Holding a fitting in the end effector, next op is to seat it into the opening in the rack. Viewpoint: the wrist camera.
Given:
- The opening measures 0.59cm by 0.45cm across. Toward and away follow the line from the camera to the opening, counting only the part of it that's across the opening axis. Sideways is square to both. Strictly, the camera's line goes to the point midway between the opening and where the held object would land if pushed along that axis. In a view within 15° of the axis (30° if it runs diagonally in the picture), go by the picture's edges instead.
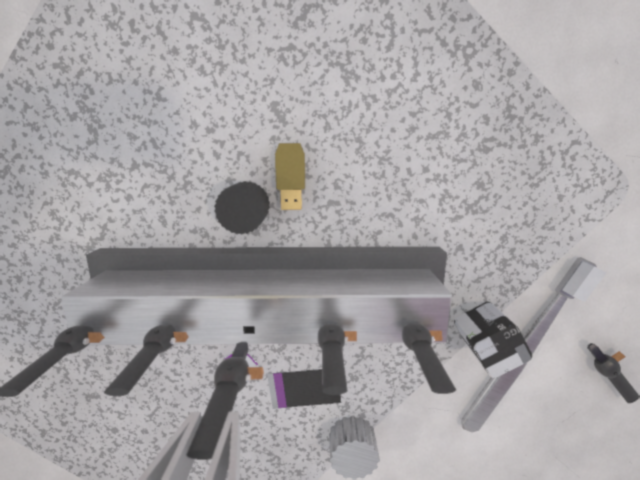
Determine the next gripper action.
It's lined up and straight, so slide it straight in.
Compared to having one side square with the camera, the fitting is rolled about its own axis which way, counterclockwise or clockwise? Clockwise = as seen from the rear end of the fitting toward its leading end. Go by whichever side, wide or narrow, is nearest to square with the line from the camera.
Counterclockwise
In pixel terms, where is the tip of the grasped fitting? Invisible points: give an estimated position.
(243, 343)
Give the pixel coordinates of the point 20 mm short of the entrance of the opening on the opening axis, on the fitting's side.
(240, 353)
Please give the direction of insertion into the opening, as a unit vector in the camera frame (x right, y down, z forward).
[-0.01, -0.27, 0.96]
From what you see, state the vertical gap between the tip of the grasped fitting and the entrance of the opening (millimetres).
11.9 mm
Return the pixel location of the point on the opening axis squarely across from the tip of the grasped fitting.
(243, 343)
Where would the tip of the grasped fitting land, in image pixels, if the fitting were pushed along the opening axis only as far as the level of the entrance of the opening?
(249, 329)
